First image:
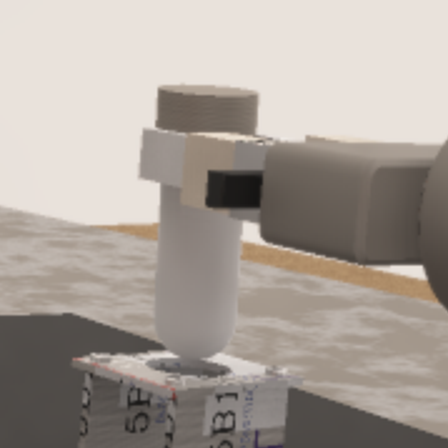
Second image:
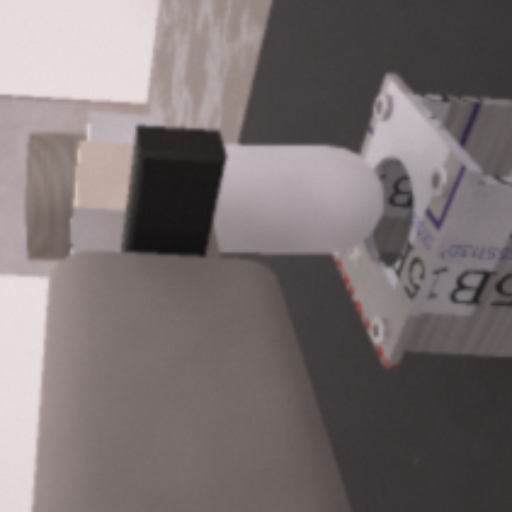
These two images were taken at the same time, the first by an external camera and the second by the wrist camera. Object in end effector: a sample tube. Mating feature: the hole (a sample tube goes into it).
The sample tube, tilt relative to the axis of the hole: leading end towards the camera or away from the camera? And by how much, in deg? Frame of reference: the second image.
1° towards
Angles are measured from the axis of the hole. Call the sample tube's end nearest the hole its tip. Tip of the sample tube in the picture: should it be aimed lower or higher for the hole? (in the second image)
lower
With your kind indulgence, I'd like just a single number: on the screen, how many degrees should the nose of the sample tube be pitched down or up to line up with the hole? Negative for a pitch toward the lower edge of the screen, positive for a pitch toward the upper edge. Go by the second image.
-3°
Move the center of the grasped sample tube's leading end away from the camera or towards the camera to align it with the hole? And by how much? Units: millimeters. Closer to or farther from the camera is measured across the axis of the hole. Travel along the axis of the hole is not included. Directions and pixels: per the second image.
0 mm
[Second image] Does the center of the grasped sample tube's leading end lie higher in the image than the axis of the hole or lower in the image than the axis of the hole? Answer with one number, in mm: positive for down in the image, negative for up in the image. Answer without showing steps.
-2
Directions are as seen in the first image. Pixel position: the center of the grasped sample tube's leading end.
(192, 358)
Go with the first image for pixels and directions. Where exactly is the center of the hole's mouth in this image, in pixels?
(188, 367)
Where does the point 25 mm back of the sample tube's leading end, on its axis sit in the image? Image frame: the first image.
(198, 269)
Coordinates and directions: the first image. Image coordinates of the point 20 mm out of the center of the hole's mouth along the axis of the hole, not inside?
(195, 295)
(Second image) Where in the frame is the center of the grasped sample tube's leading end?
(378, 200)
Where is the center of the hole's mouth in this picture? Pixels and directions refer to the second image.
(385, 212)
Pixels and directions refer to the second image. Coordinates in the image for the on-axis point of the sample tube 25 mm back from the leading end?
(261, 199)
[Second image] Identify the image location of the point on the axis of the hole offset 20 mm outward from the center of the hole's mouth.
(293, 206)
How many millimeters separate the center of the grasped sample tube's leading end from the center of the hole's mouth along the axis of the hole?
2 mm
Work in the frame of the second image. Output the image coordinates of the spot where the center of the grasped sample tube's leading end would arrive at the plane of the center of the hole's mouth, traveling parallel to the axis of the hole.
(387, 201)
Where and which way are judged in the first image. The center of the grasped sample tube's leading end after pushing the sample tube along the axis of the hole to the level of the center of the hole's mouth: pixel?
(192, 365)
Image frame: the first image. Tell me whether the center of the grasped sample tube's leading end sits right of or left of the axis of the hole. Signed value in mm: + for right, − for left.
1
